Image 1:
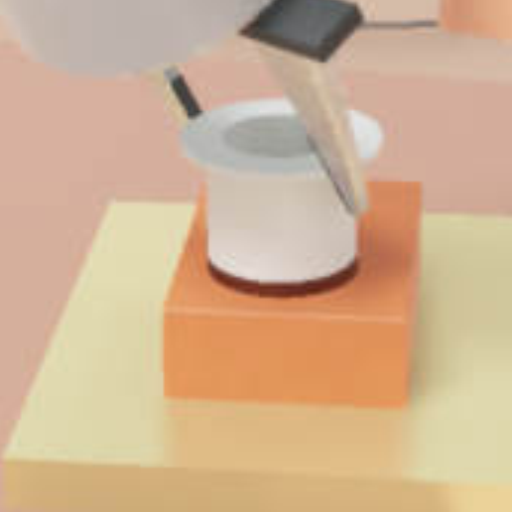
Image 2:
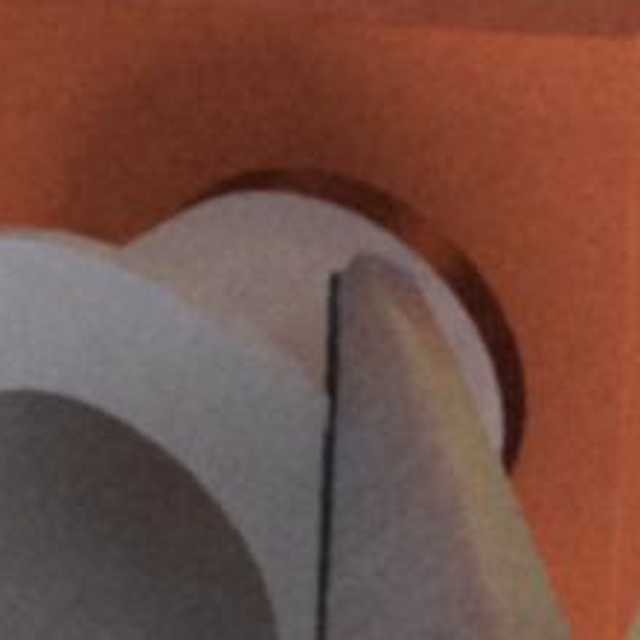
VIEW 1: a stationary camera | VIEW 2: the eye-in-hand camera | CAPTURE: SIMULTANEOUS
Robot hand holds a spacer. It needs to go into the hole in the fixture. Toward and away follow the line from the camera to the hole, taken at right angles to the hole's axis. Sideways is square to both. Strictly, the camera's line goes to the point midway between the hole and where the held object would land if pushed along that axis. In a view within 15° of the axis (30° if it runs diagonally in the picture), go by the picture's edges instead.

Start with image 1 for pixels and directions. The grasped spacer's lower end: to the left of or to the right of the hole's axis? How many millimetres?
0.3 mm left
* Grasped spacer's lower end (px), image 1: (281, 250)
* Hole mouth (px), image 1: (282, 265)
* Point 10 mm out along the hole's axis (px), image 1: (282, 229)
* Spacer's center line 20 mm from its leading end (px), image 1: (281, 179)
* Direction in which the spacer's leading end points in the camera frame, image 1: [0.02, 0.96, 0.27]
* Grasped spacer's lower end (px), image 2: (297, 394)
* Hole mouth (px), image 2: (318, 373)
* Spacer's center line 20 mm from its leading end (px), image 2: (178, 501)
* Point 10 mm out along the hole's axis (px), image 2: (266, 420)
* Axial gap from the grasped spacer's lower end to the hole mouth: 4.1 mm
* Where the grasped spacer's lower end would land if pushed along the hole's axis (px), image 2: (318, 375)
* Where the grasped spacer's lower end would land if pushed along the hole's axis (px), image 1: (281, 265)
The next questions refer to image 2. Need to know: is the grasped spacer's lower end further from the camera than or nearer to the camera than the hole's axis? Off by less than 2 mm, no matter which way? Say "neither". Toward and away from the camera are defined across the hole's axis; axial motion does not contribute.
neither
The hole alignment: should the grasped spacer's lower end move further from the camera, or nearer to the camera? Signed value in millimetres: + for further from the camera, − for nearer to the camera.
-0.2
